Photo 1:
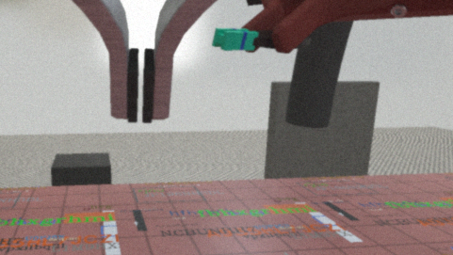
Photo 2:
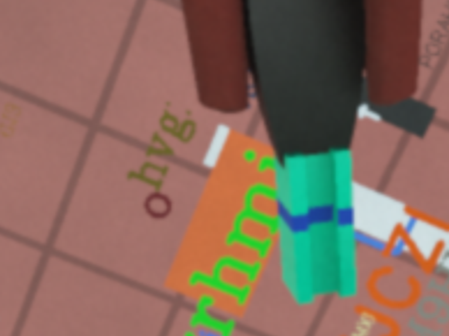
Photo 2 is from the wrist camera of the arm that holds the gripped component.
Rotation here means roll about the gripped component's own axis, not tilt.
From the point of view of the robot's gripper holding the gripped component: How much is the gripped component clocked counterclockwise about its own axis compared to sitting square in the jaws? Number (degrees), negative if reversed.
14
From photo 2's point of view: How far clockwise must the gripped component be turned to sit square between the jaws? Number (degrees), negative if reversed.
14
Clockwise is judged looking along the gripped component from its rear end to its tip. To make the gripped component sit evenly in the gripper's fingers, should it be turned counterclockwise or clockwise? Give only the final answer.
Clockwise
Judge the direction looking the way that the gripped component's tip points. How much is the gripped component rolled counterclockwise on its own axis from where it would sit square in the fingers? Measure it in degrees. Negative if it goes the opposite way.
14
